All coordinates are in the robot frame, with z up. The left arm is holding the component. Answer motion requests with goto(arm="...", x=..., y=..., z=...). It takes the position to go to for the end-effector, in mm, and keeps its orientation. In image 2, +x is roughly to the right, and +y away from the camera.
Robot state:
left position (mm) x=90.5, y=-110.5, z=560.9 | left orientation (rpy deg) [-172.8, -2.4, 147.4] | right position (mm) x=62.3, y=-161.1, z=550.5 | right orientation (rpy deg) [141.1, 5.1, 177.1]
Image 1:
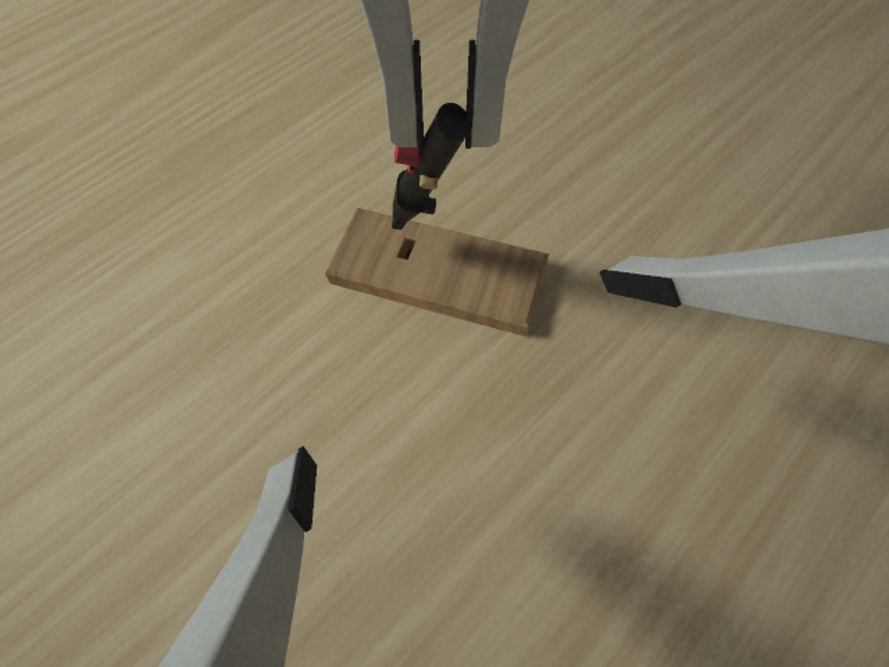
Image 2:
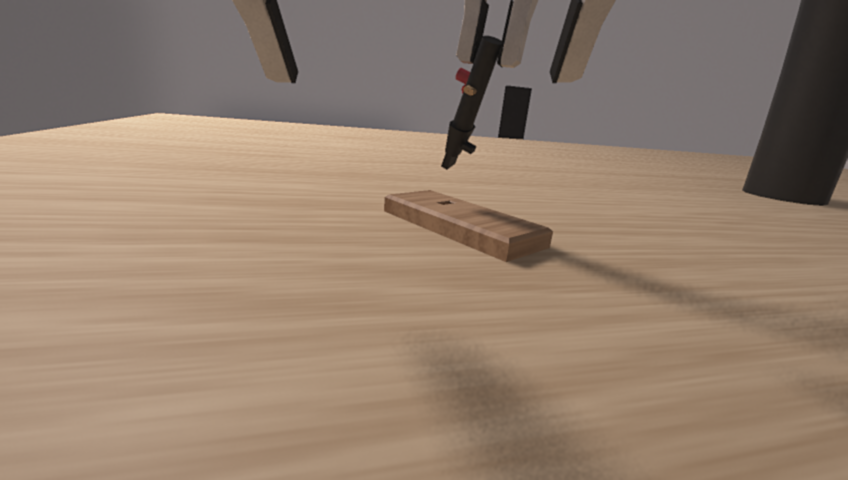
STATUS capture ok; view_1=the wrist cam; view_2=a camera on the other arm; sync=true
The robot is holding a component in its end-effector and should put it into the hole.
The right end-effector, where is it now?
x=62.3, y=-161.1, z=550.5

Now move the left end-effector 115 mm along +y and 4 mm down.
goto(arm="left", x=90.5, y=4.5, z=556.9)
